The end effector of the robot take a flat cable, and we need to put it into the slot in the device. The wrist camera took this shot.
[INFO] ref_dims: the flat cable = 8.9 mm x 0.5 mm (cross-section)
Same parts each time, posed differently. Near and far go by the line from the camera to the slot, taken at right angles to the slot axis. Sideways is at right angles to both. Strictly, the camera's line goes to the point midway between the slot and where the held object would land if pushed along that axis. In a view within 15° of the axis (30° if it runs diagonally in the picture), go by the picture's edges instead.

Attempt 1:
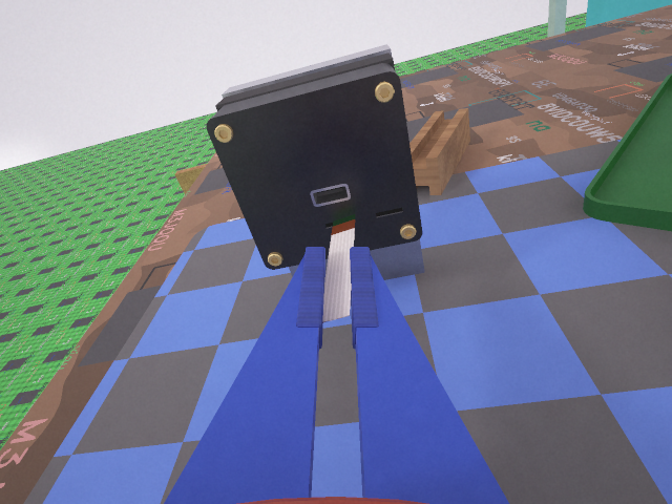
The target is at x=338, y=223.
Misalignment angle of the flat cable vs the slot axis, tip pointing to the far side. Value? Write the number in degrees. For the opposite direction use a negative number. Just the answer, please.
-1
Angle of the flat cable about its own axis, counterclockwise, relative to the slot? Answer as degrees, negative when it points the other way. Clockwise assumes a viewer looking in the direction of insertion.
9
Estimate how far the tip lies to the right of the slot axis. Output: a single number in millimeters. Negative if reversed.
2.3

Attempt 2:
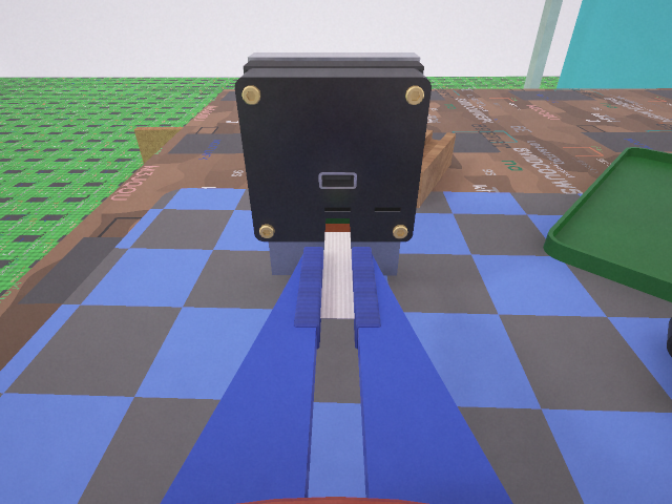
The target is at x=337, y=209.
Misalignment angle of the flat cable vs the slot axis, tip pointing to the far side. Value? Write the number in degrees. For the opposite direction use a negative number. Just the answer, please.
0
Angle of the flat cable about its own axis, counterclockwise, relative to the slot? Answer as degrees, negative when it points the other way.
0
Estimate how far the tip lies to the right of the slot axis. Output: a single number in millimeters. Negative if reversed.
0.0

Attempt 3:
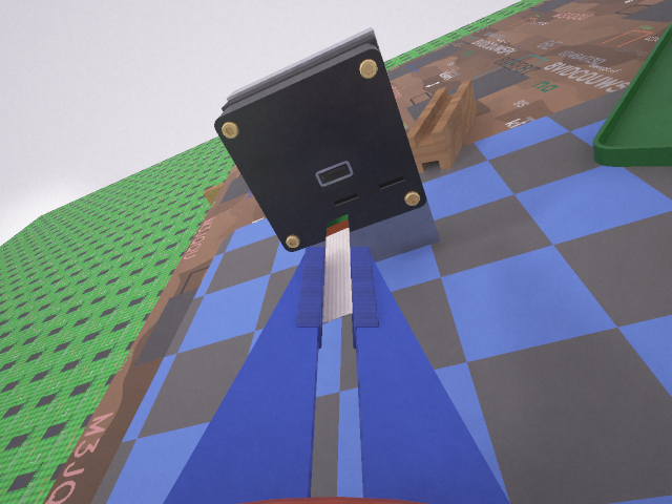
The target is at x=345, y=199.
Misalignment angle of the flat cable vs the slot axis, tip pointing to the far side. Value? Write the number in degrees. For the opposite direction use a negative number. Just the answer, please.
0
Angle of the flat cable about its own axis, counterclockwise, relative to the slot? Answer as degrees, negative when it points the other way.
4
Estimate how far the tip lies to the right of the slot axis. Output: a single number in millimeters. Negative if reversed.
-3.4

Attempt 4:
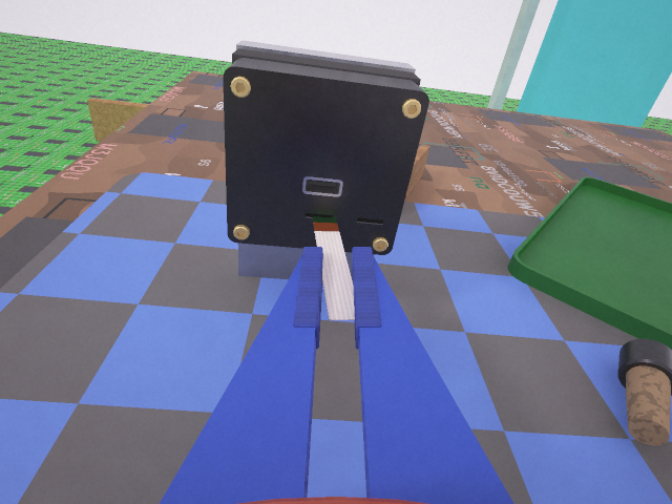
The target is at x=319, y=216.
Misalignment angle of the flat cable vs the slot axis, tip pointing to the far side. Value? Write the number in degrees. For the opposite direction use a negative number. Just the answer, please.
-1
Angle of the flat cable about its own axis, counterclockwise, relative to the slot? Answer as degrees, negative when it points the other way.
1
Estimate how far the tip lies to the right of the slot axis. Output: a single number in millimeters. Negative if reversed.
1.9

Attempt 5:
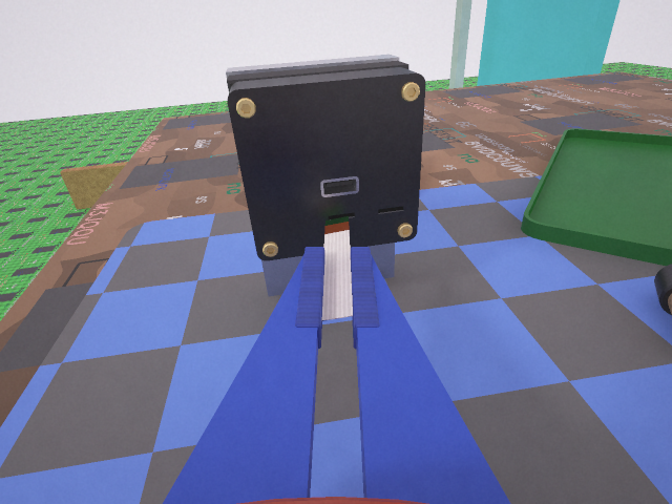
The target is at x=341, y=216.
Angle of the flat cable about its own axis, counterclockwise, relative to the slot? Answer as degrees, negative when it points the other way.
10
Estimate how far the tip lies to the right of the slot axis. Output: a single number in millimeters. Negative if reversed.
-2.0

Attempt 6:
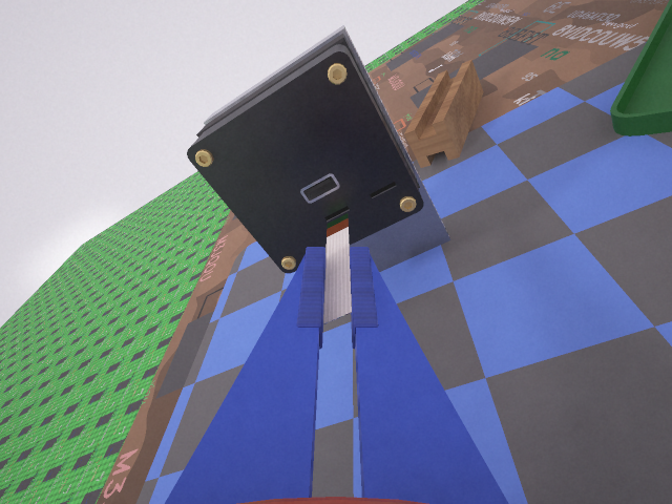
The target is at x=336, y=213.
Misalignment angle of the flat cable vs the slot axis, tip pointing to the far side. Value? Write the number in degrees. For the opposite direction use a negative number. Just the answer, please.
1
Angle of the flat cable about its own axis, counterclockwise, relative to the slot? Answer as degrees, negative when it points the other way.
0
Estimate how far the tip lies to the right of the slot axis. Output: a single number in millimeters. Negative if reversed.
0.3

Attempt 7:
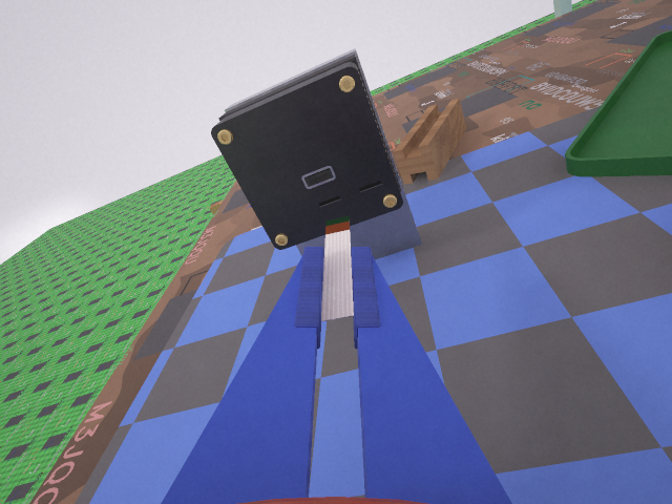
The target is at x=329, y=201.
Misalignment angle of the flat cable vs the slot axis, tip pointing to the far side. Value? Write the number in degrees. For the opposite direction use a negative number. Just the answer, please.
-2
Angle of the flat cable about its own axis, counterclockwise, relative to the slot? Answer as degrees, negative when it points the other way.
-8
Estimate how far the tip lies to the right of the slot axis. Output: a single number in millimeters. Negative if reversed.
3.8

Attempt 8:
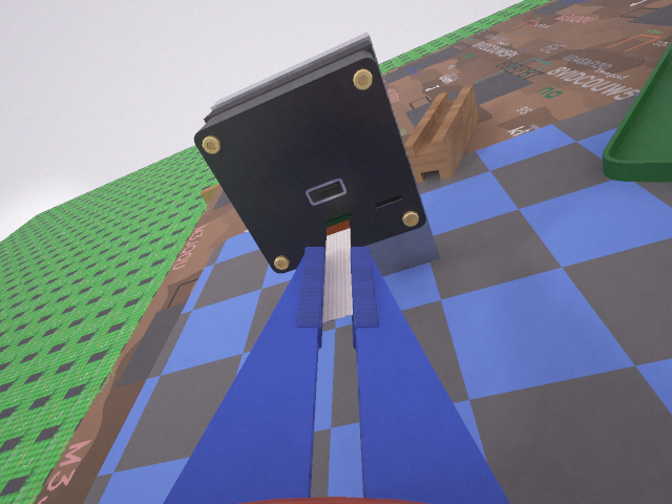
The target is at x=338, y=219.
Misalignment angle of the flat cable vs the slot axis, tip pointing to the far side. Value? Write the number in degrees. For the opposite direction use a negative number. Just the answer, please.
0
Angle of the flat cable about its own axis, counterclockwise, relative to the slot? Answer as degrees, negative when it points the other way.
0
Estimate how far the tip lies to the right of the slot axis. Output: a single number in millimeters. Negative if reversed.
-0.2
